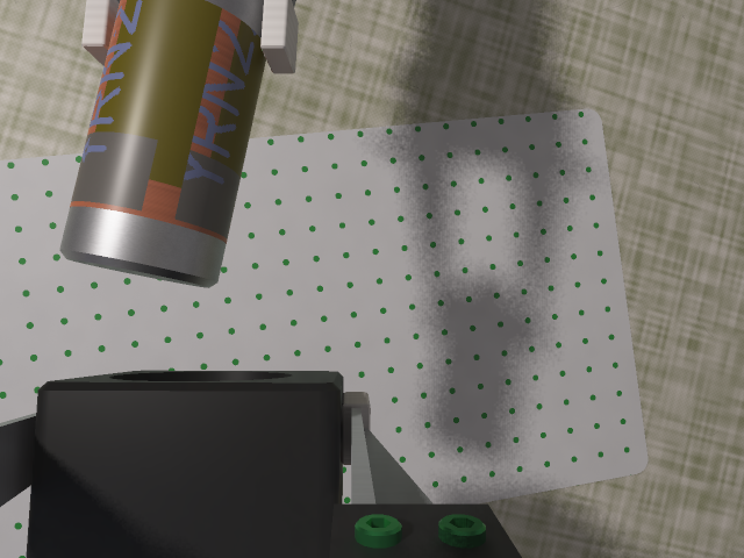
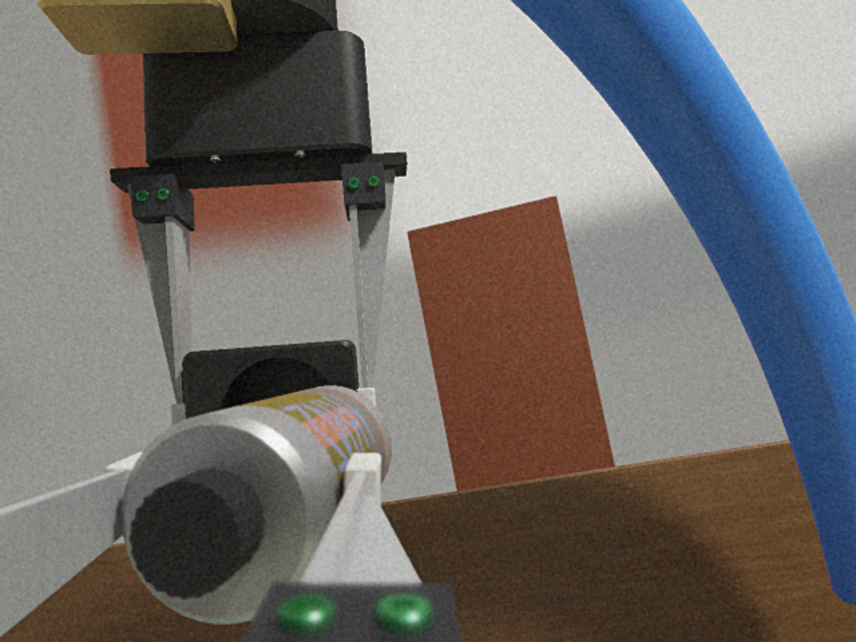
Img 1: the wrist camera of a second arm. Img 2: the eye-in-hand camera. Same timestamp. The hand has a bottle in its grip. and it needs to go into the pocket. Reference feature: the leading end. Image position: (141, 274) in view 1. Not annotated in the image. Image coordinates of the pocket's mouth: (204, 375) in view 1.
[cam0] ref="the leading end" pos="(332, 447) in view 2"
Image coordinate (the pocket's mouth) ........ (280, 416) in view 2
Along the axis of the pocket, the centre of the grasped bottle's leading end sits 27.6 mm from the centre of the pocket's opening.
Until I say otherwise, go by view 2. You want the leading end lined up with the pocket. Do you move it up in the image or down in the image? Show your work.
Leading end at (332, 447), pocket at (280, 416)
Gap along the axis ≈ 27.6 mm
Pushed straight in, it lands at (337, 434)
Its miss has a component of 18.0 px down in the image
Scale that way ≈ 2.61 px/mm
Offset = 18.0 / 2.61 = 6.9 mm
Final answer: up
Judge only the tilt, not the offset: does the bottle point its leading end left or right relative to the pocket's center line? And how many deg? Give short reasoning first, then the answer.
Leading end at (332, 447)
50 mm back along its center line: (282, 478)
If it were straight, that would be at (317, 480)
The difference has a component of 35.6 px left
At about 3.88 px/mm, that's 35.6 / 3.88 = 9.2 mm
Its rear end leans asin(9.2 / 50) = 11° that way, so its leading end points right
Final answer: right, 11 degrees
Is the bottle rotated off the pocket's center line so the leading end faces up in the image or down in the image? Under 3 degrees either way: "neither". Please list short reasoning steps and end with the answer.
Leading end at (332, 447)
50 mm back along its center line: (282, 478)
If it were straight, that would be at (317, 480)
The difference has a component of 2.3 px up in the image
At about 3.85 px/mm, that's 2.3 / 3.85 = 0.6 mm
Its rear end leans asin(0.6 / 50) = 1° that way, so its leading end points down in the image
Final answer: neither
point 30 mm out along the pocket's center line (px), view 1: (209, 261)
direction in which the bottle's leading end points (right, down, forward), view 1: [-0.19, 0.98, -0.09]
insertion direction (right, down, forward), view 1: [0.00, 0.99, -0.11]
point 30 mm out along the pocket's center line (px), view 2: (266, 428)
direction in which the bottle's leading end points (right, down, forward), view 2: [0.12, 0.03, 0.99]
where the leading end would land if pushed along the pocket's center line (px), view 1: (135, 373)
